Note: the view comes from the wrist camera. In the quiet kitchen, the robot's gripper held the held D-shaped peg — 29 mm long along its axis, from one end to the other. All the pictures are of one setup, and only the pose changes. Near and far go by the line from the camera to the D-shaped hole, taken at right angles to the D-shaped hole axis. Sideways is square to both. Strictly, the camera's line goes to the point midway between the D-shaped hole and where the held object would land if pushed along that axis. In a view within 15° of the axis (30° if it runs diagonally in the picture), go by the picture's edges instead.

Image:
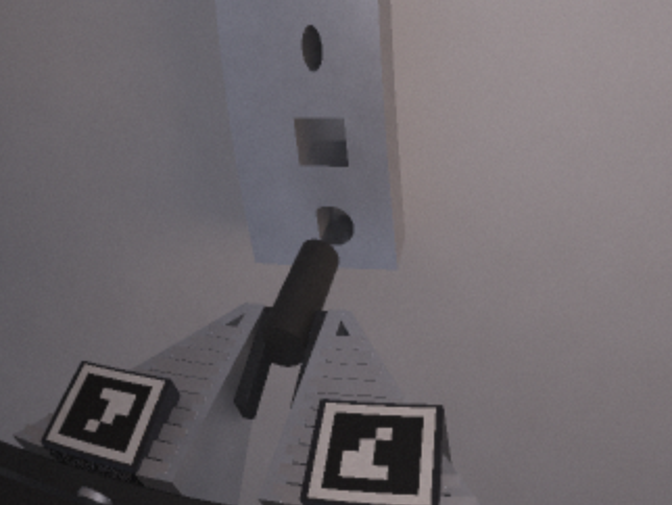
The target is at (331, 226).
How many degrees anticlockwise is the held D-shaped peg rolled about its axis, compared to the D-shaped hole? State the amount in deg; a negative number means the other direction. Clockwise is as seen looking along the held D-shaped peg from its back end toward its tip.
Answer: 0
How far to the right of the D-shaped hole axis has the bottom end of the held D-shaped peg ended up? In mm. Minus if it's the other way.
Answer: 0.0

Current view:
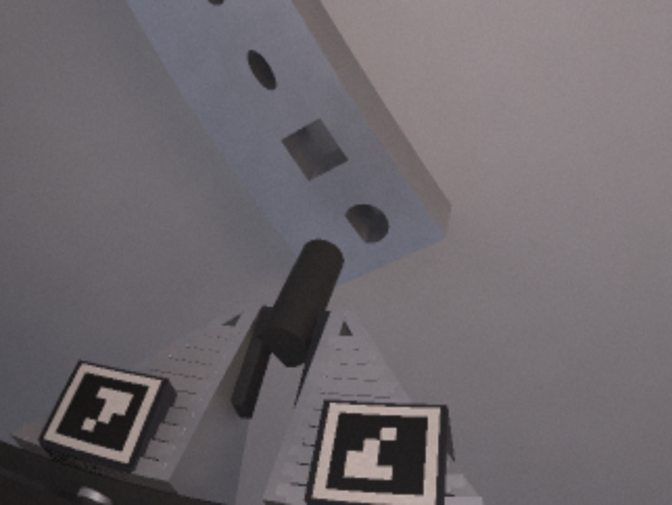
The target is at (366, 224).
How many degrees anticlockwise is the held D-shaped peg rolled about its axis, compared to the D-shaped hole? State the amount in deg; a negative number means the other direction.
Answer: +2
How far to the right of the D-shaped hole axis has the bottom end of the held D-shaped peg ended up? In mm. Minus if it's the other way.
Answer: -5.9

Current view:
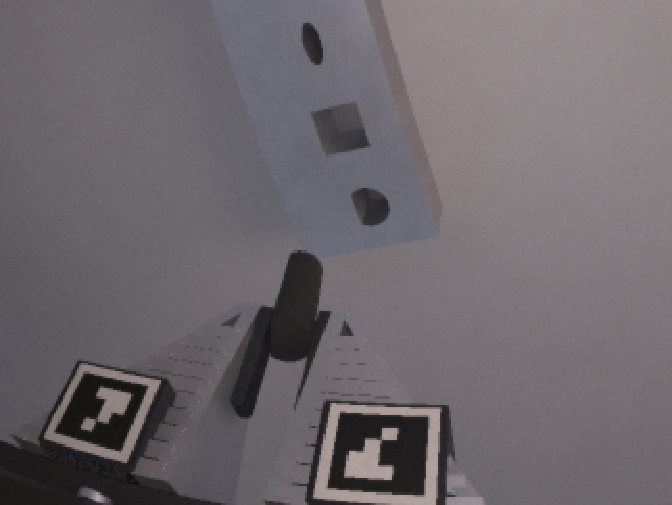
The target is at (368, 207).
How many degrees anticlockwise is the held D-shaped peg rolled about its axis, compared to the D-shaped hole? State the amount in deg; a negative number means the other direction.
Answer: -22
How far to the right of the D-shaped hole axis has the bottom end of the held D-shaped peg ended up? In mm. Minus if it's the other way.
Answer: -8.4

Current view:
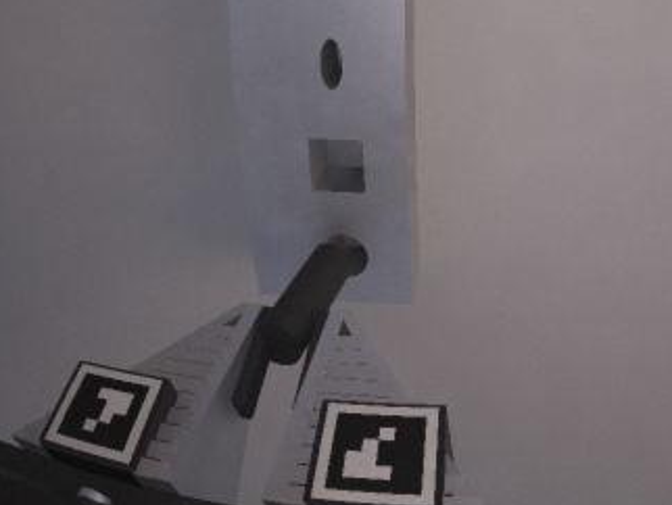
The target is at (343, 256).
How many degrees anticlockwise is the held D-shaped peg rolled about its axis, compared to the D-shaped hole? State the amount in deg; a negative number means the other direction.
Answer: +1
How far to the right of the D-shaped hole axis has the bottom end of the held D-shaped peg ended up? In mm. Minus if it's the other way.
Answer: -1.9

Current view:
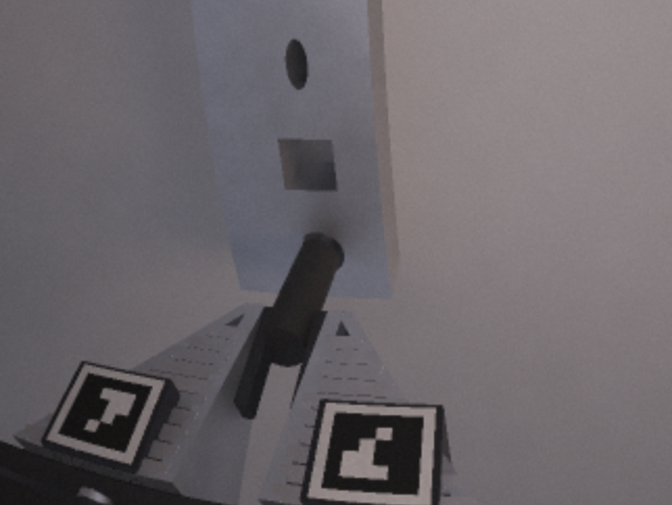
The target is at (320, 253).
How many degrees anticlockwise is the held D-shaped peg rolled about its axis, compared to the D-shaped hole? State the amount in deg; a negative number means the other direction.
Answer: 0
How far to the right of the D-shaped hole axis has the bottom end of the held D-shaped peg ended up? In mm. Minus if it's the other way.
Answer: -0.1

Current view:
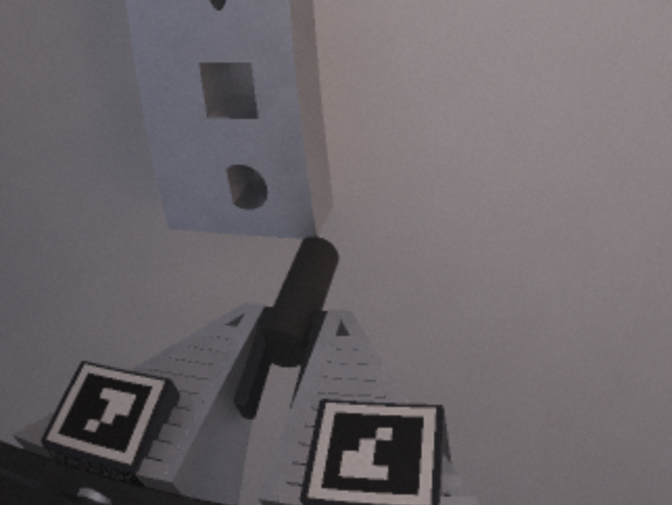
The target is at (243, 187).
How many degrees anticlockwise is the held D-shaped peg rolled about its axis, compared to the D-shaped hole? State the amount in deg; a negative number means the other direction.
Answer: 0
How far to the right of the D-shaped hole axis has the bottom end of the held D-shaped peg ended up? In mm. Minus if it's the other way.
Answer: +20.0

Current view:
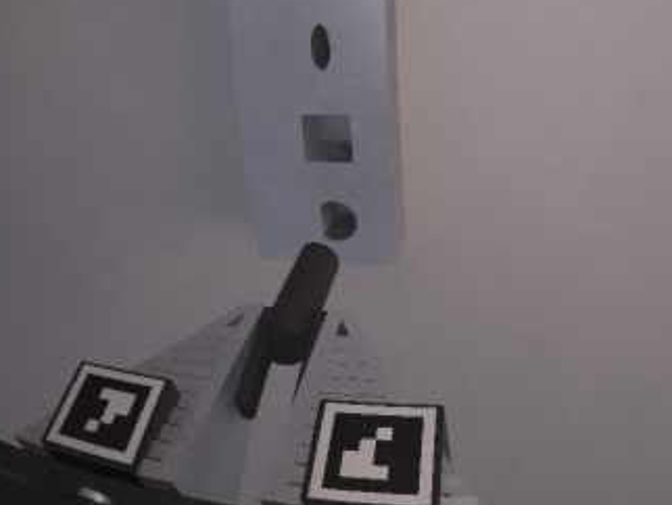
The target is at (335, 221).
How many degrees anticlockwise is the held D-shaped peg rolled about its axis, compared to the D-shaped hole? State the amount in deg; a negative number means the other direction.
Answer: 0
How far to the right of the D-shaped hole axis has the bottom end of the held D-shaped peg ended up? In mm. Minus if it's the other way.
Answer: +0.2

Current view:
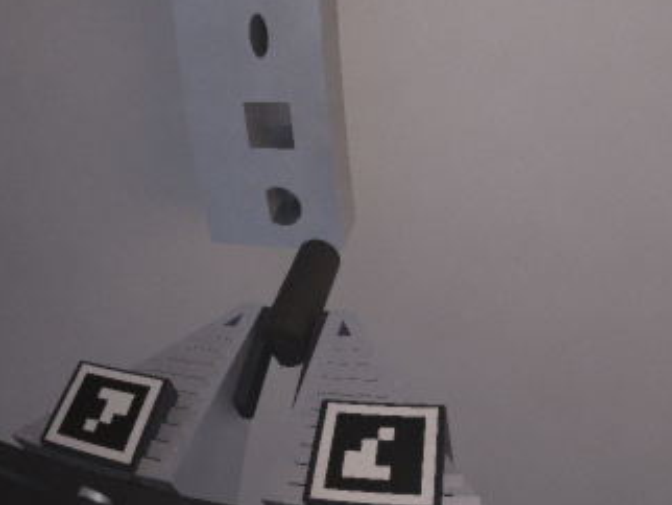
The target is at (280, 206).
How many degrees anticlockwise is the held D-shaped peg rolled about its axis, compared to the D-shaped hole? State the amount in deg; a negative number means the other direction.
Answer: +21
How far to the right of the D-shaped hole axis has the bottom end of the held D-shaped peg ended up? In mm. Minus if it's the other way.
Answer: +12.8
